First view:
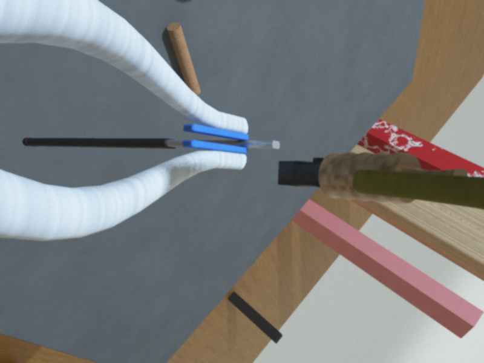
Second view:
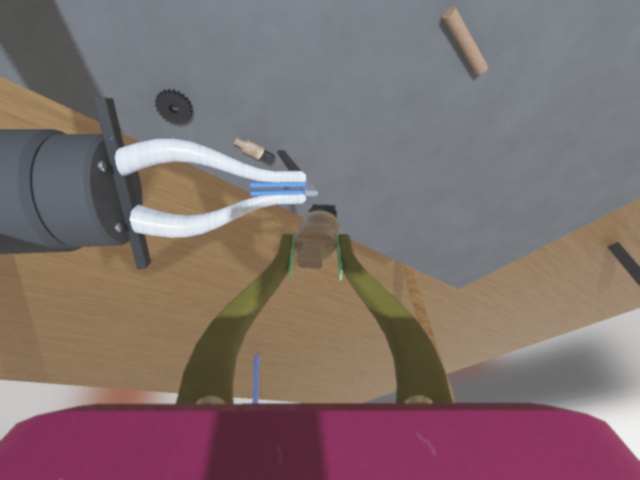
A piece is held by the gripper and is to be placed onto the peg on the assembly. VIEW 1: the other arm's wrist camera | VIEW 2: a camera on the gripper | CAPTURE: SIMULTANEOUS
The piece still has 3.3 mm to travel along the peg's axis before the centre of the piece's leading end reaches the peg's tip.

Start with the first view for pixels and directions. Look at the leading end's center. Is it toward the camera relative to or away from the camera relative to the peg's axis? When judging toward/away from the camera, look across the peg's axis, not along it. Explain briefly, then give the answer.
The first view: leading end at (289, 173), peg at (276, 144)
The second view: leading end at (323, 211), peg at (311, 193)
Let g be the gap along the axis, d the offset away from the first view's camera, and s the offset downward in the first view
s ≈ 10.6 mm
In the first view it looks 5.2 mm out along the axis: 0.92 g + 0.39 d - 0.01 s = 5.2
In the second view it looks -0.8 mm across the axis (right is positive): 0.84 d - 0.55 s = -0.8
Solving: g = 3.2 mm, d = 6.0 mm
=> Away

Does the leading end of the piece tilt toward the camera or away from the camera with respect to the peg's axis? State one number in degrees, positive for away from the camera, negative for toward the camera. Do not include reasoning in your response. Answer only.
19

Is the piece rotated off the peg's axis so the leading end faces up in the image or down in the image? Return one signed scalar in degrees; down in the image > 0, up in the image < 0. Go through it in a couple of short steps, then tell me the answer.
Leading end at (289, 173)
20 mm back along its center line: (333, 175)
If it were straight, that would be at (341, 175)
The difference has a component of 0.7 px up in the image
At about 2.83 px/mm, that's 0.7 / 2.83 = 0.2 mm
Its rear end leans asin(0.2 / 20) = 1° that way, so its leading end points down in the image
=> 1
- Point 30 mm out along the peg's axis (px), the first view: (358, 145)
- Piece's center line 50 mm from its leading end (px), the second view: (313, 249)
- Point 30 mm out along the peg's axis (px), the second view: (324, 210)
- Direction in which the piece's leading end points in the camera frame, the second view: [0.11, -0.41, 0.90]
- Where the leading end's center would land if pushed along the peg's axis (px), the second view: (322, 209)
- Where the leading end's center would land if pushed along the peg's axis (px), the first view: (281, 172)
